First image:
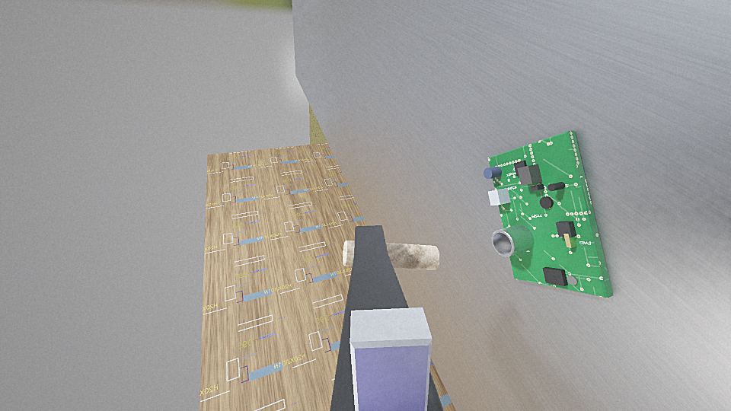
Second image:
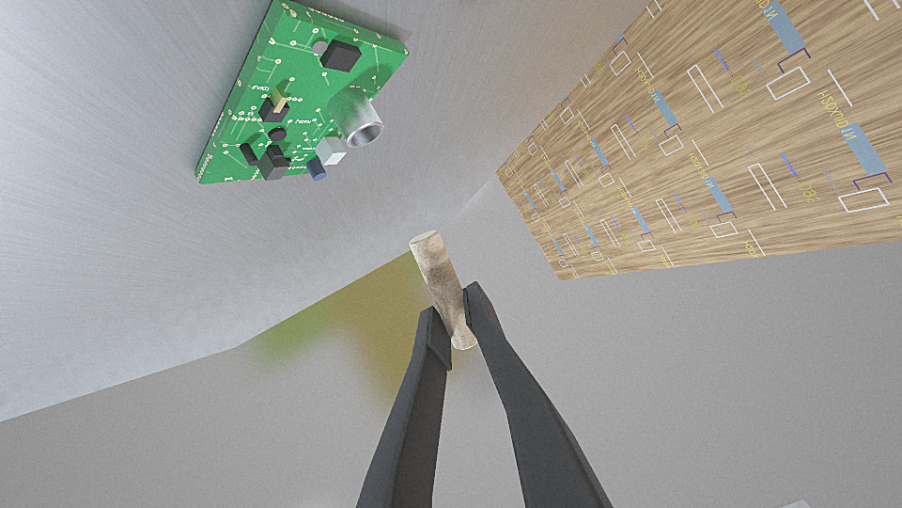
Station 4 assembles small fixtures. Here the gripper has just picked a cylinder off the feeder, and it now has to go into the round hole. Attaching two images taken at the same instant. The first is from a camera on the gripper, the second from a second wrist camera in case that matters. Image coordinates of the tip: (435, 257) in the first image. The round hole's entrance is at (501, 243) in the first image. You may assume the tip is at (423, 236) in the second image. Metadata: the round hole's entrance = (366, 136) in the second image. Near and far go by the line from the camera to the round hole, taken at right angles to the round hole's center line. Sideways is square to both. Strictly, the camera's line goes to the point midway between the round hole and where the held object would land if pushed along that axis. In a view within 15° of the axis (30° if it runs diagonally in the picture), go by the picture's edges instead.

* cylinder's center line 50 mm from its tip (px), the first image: (347, 253)
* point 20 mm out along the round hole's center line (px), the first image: (476, 251)
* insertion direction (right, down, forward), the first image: [0.93, -0.16, 0.33]
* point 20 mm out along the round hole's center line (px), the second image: (390, 177)
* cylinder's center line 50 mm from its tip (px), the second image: (466, 337)
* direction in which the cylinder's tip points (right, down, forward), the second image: [-0.37, -0.90, -0.23]
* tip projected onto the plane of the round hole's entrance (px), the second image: (367, 139)
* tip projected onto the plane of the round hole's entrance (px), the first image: (498, 239)
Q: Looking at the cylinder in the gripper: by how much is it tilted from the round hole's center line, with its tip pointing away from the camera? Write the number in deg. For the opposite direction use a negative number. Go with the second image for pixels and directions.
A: -16
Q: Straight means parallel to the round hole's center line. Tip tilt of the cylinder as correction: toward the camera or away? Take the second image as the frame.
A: As correction, the tip should be tilted 16° away from the camera.
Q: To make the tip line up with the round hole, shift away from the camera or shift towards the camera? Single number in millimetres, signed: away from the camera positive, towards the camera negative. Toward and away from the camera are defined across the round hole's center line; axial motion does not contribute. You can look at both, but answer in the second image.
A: -3.1
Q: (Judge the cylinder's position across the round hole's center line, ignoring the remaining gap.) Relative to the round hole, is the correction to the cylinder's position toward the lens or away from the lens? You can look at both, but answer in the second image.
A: Toward the lens
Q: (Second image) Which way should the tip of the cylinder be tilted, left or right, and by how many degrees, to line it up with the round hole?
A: Left, 7 degrees
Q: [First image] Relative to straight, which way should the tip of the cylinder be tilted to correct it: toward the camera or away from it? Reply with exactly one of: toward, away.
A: away
